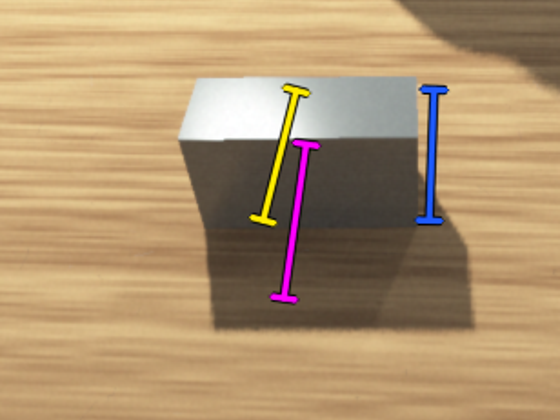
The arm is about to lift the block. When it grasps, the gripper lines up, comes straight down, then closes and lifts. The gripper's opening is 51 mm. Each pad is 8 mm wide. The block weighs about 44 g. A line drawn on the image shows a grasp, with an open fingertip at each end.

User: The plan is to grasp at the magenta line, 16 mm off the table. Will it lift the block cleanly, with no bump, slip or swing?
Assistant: No
